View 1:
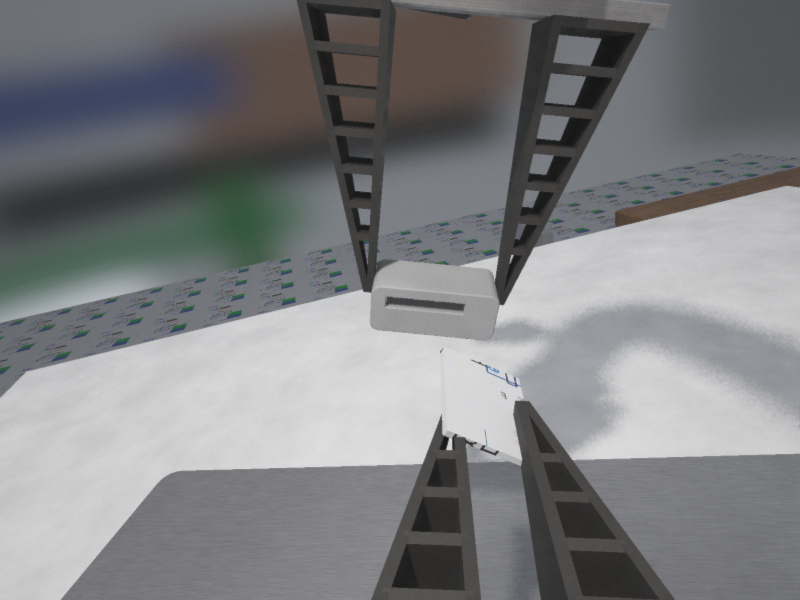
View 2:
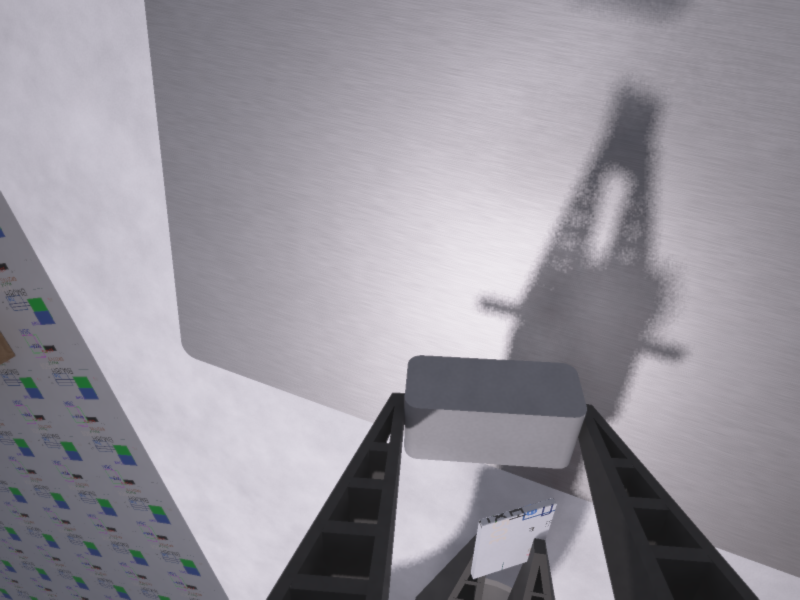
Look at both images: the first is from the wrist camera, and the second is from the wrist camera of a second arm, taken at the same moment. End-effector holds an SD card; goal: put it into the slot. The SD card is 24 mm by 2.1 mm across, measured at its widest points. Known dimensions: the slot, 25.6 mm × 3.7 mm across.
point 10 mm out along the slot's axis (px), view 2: [470, 467]
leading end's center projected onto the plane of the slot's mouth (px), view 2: [534, 449]
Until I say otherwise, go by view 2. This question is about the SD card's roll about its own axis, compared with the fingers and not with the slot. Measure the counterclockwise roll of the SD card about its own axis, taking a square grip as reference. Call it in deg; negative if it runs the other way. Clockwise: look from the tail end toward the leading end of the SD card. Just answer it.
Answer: -26.6
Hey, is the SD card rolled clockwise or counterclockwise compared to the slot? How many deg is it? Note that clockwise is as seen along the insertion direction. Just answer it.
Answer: clockwise, 21.3 deg
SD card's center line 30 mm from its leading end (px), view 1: [491, 444]
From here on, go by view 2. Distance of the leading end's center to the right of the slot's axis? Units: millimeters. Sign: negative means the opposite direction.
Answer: +15.2
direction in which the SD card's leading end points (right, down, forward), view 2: [-0.01, -0.80, -0.60]
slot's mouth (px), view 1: [425, 305]
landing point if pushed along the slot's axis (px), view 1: [472, 309]
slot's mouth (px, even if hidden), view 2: [473, 444]
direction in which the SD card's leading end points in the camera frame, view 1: [0.05, -0.50, 0.87]
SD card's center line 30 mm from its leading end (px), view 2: [506, 562]
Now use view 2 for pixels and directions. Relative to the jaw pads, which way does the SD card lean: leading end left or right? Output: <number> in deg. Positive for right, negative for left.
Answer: -0.4
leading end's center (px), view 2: [518, 511]
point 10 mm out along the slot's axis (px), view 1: [424, 322]
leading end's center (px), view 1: [479, 364]
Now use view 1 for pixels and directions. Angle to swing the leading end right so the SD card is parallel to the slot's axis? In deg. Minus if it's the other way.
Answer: +0.5
